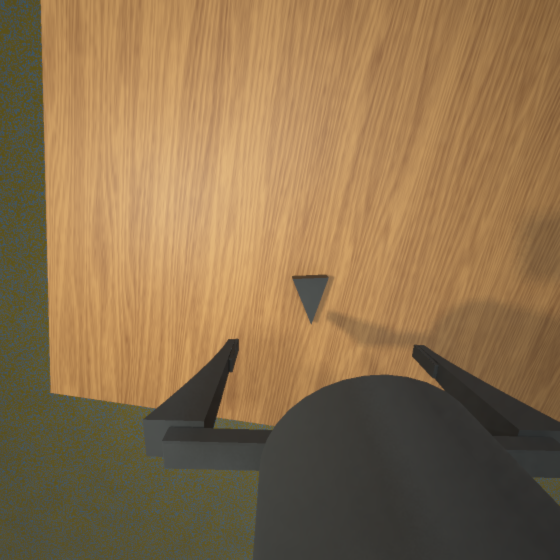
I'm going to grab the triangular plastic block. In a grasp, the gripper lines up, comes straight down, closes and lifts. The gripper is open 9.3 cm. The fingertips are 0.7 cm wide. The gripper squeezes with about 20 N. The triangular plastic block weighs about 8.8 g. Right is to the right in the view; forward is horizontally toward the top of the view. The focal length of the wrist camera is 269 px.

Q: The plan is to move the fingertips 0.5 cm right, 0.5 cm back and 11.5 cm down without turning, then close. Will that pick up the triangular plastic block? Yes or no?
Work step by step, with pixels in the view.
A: Open fingertips: (261, 292) and (358, 295)
Their height above the table: 0.2 cm
Way in: clear.
The fingers overlap it by 1.1 cm from their tips.
Width at the pads: 2.1 cm
Once gripped, the pads press on it about 20° from head-on.
Weight: about 8.8 g
Center of mass: (310, 292), 0.3 cm horizontally from the middle of where it's gripped
The pads can hold that.
Answer: Yes
